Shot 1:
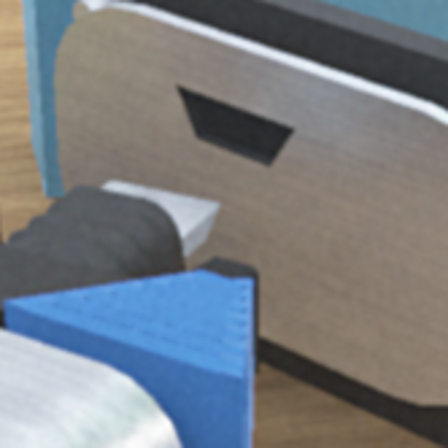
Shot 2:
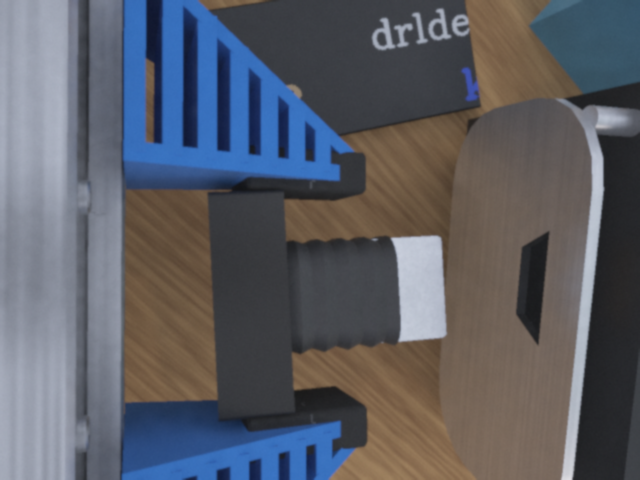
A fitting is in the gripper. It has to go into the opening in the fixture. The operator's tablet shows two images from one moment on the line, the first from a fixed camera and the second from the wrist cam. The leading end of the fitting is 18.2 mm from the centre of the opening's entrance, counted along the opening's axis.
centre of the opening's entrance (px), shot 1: x=233, y=129
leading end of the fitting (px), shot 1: x=168, y=210
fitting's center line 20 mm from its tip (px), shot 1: x=91, y=274
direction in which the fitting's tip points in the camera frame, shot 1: [0.57, -0.53, 0.62]
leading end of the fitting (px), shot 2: x=437, y=285
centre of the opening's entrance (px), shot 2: x=530, y=284
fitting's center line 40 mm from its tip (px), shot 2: x=243, y=298
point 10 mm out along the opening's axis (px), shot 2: x=486, y=284
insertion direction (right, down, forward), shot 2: [0.98, 0.02, 0.21]
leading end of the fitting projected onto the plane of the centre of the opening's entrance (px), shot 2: x=515, y=285
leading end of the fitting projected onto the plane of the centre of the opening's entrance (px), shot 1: x=238, y=161
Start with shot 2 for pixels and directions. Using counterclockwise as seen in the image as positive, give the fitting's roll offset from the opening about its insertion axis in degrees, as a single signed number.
8
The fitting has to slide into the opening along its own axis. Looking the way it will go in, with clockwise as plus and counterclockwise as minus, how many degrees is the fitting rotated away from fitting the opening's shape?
-8°
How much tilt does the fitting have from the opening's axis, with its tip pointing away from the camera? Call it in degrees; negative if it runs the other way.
-1
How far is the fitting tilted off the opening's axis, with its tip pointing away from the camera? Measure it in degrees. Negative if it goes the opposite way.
-1
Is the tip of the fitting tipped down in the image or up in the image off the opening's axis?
up
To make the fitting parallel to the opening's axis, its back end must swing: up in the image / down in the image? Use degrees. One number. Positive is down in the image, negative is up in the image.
-4
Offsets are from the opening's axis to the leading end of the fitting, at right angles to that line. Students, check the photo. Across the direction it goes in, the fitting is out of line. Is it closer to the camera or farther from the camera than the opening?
Farther
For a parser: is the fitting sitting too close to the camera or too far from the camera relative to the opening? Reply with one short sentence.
It is too far from the camera.
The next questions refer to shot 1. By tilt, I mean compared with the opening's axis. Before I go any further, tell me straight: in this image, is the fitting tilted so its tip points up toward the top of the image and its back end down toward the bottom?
Yes
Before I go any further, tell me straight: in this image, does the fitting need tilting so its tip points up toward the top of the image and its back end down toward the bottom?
No
